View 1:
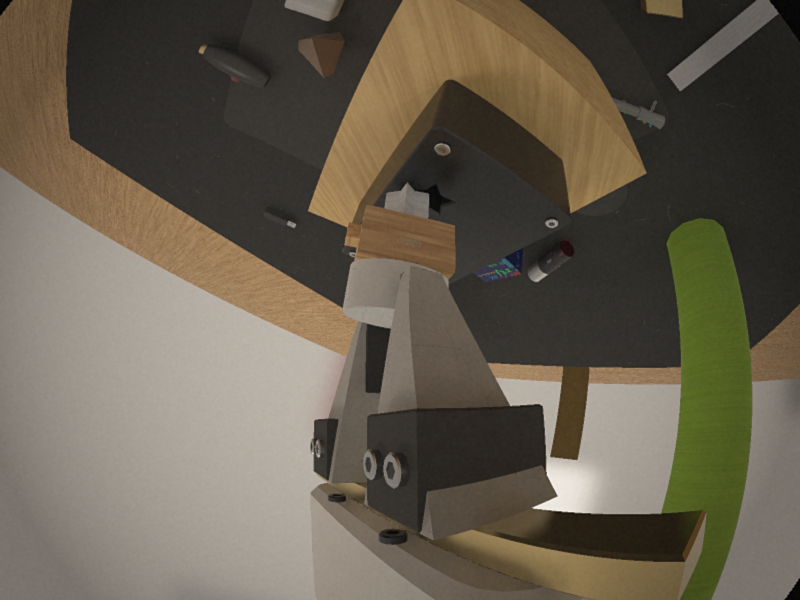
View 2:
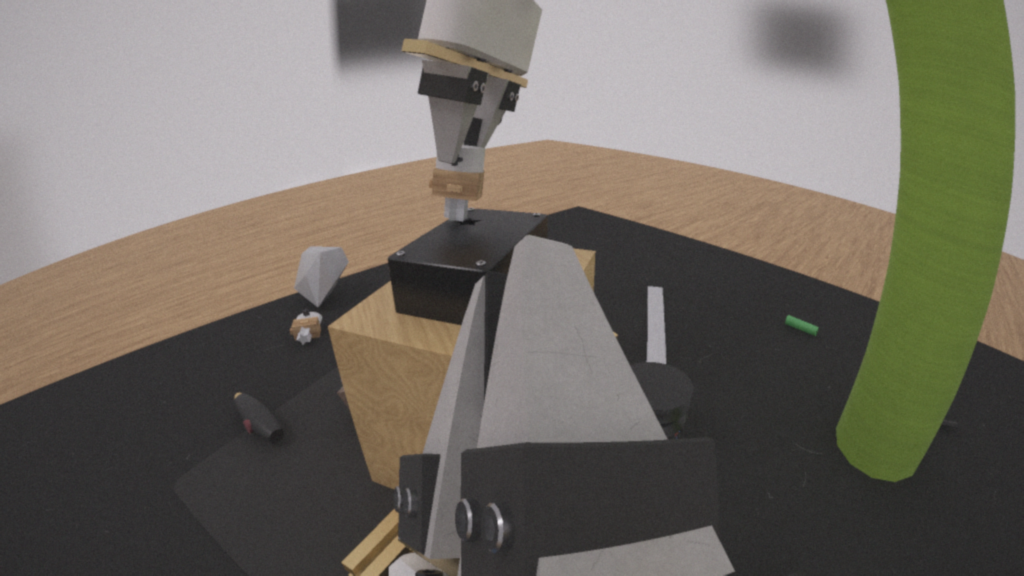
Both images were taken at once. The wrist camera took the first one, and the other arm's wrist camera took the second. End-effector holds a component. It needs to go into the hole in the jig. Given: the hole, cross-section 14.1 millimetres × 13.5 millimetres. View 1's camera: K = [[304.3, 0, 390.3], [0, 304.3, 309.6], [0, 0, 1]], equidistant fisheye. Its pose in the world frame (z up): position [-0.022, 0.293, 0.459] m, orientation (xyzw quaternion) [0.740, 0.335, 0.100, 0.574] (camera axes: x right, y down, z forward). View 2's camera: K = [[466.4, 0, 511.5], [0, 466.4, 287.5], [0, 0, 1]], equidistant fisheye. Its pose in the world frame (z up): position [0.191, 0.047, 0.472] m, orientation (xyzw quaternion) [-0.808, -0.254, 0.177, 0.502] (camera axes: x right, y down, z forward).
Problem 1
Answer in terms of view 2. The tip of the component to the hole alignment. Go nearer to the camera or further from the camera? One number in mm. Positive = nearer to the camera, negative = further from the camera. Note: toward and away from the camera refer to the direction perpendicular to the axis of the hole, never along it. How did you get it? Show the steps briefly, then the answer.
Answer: View 2: tip at (455, 218), hole at (467, 221)
View 1: tip at (408, 197), hole at (430, 200)
Let g be the gap along the axis, d the offset away from view 2's camera, and s the offset to the right in view 2
s ≈ -6.7 mm
In view 2 it looks 2.3 mm out along the axis: 0.95 g + 0.3 d = 2.3
In view 1 it looks 0.6 mm out along the axis: 0.76 g - 0.65 d - 0.07 s = 0.6
Solving: g = 1.8 mm, d = 1.9 mm
Answer: 1.9
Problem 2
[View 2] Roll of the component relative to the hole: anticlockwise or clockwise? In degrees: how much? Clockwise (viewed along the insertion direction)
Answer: 12° anticlockwise
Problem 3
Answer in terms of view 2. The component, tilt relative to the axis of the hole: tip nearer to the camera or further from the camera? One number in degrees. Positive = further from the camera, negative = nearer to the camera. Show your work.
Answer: If it were straight, the component would be seen about 73° from end-on
It's seen about 75° from end-on
Its back end leans 75 - 73 = 2° further from the camera, so its tip points nearer to the camera
Answer: -2
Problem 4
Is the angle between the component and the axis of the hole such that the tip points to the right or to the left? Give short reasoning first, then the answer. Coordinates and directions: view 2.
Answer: Tip at (455, 218)
30 mm back along its center line: (459, 165)
If it were straight, that would be at (451, 166)
The difference has a component of 7.7 px to the right
At about 1.84 px/mm, that's 7.7 / 1.84 = 4.2 mm
Its back end leans asin(4.2 / 30) = 8° that way, so its tip points to the left
Answer: left
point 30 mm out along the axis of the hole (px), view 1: (410, 282)
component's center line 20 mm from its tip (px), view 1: (403, 249)
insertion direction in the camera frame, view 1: [0.24, -0.92, 0.32]
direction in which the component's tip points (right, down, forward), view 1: [0.10, -0.92, 0.37]
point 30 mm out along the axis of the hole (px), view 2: (464, 169)
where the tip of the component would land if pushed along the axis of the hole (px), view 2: (455, 221)
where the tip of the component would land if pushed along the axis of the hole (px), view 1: (409, 193)
